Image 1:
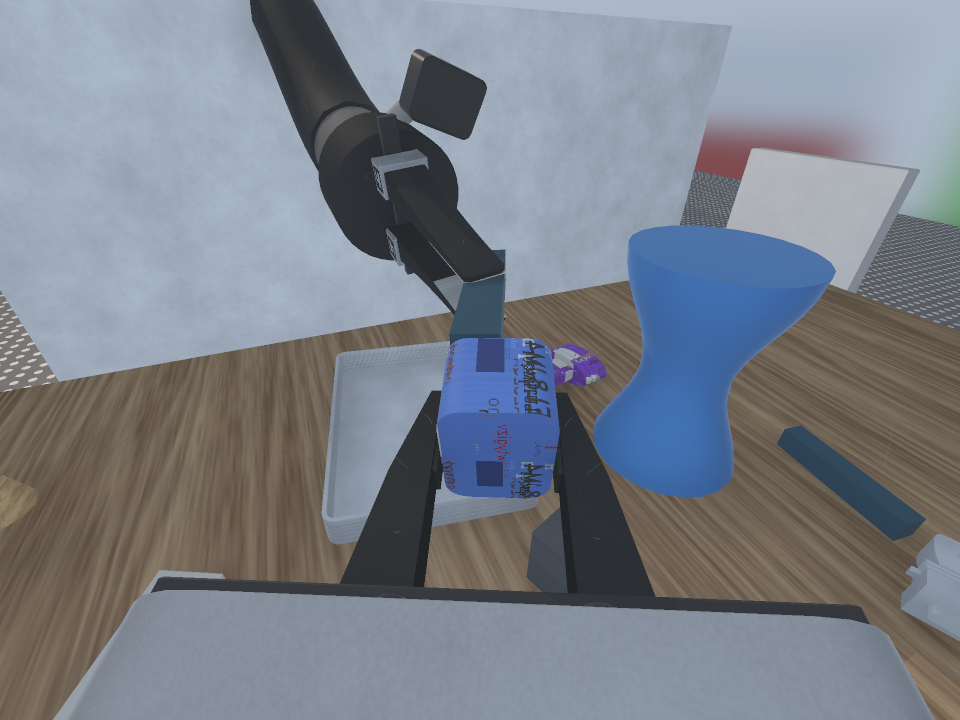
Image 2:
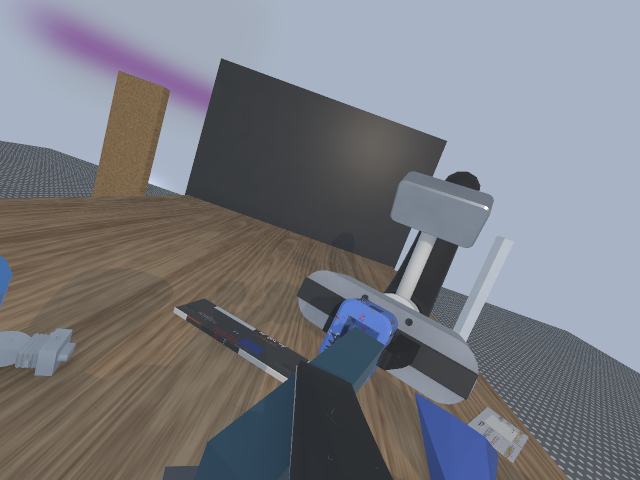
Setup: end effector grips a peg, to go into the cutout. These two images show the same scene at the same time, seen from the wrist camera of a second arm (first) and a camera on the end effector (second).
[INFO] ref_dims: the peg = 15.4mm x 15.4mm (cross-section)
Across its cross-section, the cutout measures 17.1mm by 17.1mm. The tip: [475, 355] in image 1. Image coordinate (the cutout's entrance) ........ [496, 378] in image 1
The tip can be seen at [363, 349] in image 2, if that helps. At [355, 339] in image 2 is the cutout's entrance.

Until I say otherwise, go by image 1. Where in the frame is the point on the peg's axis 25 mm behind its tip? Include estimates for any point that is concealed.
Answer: [481, 320]

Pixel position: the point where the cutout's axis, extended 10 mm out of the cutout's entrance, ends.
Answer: [496, 355]

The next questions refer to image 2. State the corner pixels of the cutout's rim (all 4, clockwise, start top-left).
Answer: [348, 315], [378, 333], [363, 364], [333, 345]

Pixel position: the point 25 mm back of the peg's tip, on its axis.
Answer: [341, 372]

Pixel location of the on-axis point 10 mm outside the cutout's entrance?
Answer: [350, 342]

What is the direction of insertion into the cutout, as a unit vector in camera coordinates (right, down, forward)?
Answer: [0.37, 0.18, 0.91]

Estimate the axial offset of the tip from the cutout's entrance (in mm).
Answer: 9.3

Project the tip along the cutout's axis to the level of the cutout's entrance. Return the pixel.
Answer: [367, 346]

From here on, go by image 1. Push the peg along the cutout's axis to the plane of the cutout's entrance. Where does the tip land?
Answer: [473, 377]

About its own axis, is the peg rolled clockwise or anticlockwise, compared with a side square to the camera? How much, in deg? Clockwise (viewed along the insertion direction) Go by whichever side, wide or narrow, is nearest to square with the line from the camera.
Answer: 10 degrees clockwise

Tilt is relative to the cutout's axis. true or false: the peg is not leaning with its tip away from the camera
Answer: true

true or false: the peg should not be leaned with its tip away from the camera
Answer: false

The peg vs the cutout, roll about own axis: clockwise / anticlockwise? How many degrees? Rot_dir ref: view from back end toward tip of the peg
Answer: 1 degree clockwise

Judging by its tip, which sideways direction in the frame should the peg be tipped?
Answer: Right
